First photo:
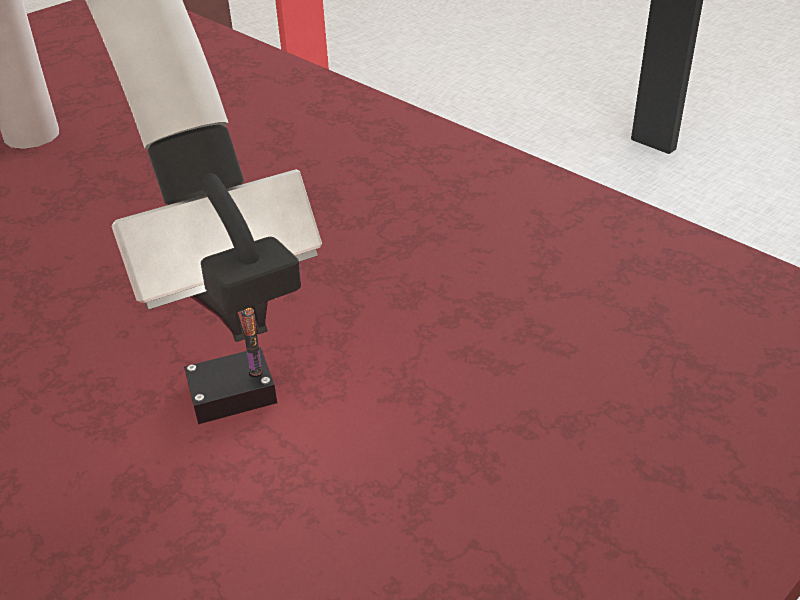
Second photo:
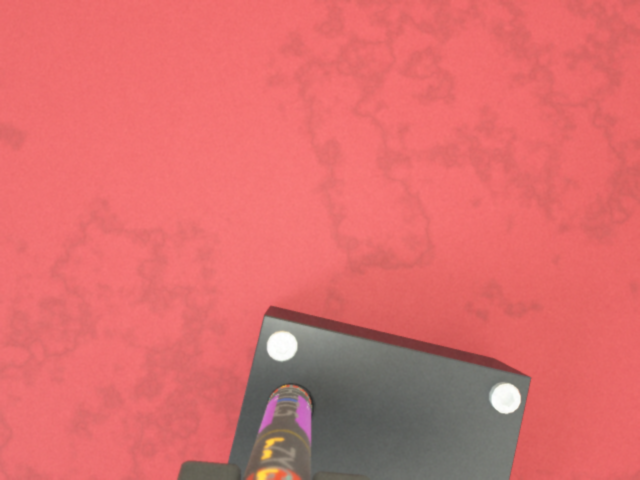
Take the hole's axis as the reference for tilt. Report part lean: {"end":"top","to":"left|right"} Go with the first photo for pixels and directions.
{"end":"top","to":"right"}

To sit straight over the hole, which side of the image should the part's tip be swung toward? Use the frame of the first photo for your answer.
Right
